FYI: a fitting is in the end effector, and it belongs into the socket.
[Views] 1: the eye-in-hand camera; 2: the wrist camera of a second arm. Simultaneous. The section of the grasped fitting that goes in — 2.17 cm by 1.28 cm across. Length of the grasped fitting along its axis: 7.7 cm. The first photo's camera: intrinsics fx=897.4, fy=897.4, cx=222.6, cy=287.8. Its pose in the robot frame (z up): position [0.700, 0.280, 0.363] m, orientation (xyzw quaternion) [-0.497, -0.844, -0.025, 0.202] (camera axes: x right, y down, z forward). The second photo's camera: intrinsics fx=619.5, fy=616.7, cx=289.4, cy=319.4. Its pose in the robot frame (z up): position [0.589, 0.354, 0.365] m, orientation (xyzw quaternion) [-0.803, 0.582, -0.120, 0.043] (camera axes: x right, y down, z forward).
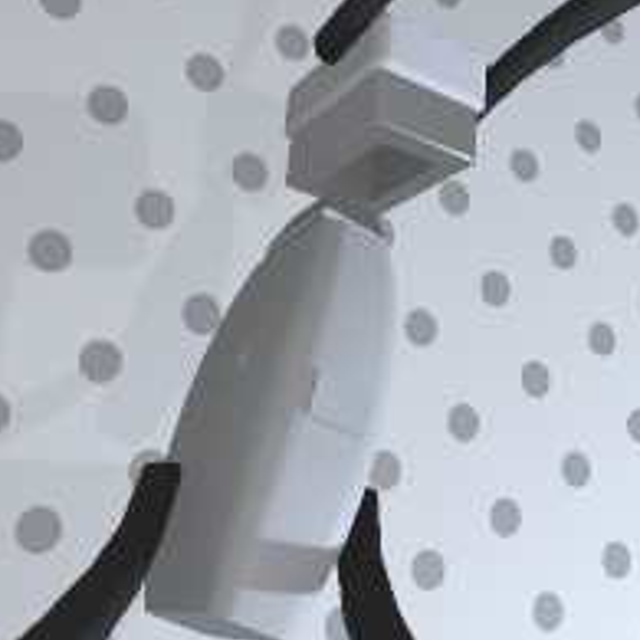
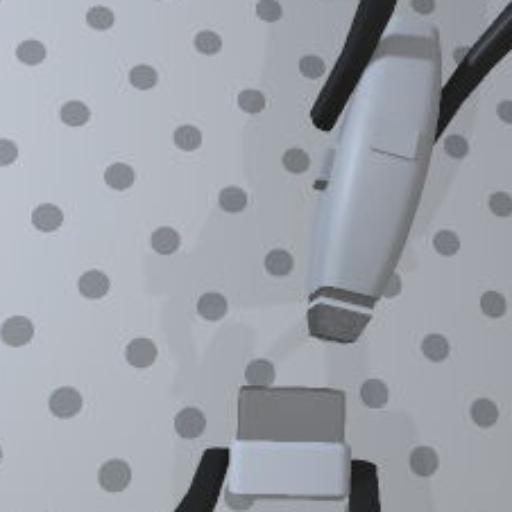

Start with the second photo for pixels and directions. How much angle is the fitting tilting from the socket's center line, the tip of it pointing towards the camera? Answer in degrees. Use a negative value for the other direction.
1

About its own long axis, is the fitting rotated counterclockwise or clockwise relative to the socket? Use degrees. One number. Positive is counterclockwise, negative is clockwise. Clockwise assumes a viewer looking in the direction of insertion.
3

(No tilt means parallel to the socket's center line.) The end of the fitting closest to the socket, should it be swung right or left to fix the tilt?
It should be swung right.

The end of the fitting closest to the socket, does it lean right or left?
It leans left.

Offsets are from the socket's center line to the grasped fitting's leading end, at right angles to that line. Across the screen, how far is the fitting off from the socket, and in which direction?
10 mm to the right

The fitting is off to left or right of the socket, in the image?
Right

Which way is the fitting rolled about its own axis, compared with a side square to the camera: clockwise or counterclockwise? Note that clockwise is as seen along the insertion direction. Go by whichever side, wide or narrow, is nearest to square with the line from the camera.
Counterclockwise

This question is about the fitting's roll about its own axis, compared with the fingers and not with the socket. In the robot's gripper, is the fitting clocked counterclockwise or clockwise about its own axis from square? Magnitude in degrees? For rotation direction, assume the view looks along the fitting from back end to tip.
29° clockwise

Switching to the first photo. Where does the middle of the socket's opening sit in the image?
(375, 175)

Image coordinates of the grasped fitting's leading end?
(332, 213)

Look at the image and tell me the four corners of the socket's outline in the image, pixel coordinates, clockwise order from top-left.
(317, 184), (382, 142), (437, 164), (369, 203)

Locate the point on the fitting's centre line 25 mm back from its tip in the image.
(298, 328)

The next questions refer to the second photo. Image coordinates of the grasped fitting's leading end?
(331, 338)

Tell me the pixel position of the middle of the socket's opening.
(288, 388)

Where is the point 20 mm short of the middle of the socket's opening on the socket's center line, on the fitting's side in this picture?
(290, 308)

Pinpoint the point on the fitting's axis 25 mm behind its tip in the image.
(353, 243)

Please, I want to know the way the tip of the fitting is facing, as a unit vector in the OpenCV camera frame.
[-0.23, 0.97, -0.09]

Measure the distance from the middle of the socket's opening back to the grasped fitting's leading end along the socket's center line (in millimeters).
13

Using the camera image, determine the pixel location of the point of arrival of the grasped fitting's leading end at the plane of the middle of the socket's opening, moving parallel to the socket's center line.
(330, 389)

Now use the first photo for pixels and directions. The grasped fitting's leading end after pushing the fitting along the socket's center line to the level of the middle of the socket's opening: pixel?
(337, 155)

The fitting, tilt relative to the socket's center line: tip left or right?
Right

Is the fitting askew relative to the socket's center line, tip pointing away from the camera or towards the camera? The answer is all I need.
Away

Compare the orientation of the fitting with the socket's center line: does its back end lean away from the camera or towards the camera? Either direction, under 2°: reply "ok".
Towards
